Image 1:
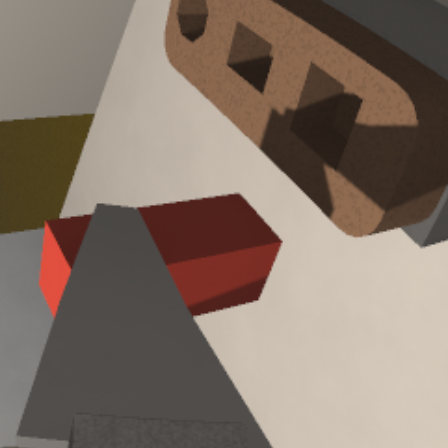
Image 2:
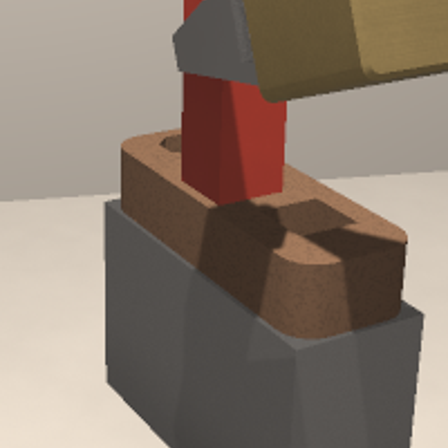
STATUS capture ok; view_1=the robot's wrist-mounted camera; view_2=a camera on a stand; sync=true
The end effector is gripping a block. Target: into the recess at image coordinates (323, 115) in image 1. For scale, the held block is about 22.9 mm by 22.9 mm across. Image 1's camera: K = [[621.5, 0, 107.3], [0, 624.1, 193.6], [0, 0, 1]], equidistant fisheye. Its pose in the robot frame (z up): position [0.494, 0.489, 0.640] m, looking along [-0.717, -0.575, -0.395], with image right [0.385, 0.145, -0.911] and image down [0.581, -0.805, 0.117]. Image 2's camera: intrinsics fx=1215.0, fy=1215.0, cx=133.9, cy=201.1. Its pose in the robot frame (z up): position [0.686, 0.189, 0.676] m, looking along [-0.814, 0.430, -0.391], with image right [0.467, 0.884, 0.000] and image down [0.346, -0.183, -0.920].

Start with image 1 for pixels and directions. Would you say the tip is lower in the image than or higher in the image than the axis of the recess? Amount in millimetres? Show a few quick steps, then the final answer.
Tip at (249, 246), recess at (323, 115)
Gap along the axis ≈ 21.9 mm
Pushed straight in, it lands at (304, 235)
Its miss has a component of 115.9 px down in the image
Scale that way ≈ 3.3 px/mm
Offset = 115.9 / 3.3 = 35.1 mm
=> lower, 35.1 mm
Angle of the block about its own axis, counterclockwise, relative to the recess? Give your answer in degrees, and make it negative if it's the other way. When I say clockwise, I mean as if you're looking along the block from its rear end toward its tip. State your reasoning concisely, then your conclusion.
Across its tip, its midline runs from (229, 222) to (270, 272)
Matched to the recess, that would run from (229, 222) to (270, 272)
So it's rolled about 0°
=> 0
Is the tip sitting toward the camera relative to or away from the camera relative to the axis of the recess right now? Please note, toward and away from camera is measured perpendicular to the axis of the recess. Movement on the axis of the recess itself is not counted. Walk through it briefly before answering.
Image 1: tip at (249, 246), recess at (323, 115)
Image 2: tip at (231, 186), recess at (308, 216)
Let g be the gap along the axis, d the offset away from image 1's camera, and s the offset downward in image 1
s ≈ 35.1 mm
In image 1 it looks 24.1 mm out along the axis: 0.72 g + 0.69 d - 0.09 s = 24.1
In image 2 it looks -24.4 mm across the axis (right is positive): -0.97 d - 0.23 s = -24.4
Solving: g = 21.7 mm, d = 16.8 mm
=> away
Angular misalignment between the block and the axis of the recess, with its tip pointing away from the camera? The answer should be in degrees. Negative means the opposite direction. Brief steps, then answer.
If it were straight, the block would be seen about 55° from end-on
It's seen about 55° from end-on
Its rear end leans 55 - 55 = 0°
=> 0
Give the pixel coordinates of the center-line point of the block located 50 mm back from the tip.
(93, 276)
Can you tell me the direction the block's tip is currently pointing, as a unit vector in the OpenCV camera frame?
[0.91, -0.12, 0.39]
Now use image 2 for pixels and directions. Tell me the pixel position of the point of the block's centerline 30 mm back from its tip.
(234, 94)
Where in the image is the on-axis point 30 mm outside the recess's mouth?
(313, 133)
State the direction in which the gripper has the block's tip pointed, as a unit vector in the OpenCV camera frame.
[0.00, 0.92, 0.39]
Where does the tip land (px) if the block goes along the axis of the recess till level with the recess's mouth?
(228, 249)
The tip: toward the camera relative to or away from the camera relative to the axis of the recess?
toward
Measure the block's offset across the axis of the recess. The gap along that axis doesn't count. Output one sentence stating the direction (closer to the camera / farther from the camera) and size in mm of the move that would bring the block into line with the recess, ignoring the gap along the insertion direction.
Move it 29.5 mm farther from the camera.
